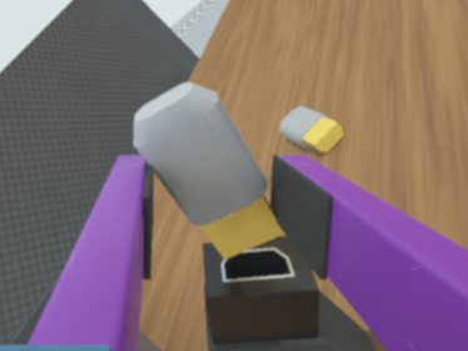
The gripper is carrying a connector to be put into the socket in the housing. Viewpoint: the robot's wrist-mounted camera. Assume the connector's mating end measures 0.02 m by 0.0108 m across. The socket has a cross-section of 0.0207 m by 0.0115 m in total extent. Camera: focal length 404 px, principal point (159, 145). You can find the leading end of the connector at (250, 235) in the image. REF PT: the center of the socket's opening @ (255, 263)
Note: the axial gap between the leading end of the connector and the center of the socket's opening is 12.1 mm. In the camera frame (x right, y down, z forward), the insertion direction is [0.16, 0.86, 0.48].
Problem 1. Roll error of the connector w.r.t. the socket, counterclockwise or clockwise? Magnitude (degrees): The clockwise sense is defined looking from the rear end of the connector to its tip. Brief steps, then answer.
Across its tip, its midline runs from (222, 247) to (280, 222)
Matched to the socket, that would run from (222, 246) to (280, 223)
So it's rolled about 2° counterclockwise
Answer: Counterclockwise, 2°
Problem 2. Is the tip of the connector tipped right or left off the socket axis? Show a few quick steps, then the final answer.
Tip at (250, 235)
50 mm back along its center line: (169, 112)
If it were straight, that would be at (240, 88)
The difference has a component of 71.6 px left
At about 3.82 px/mm, that's 71.6 / 3.82 = 18.7 mm
Its rear end leans asin(18.7 / 50) = 22° that way, so its tip points right
Answer: Right
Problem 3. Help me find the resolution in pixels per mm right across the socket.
3.1
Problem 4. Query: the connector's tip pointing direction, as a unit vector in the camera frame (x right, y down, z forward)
[0.52, 0.75, 0.41]
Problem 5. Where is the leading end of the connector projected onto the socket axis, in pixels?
(253, 236)
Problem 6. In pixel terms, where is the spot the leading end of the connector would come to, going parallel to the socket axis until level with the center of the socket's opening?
(252, 263)
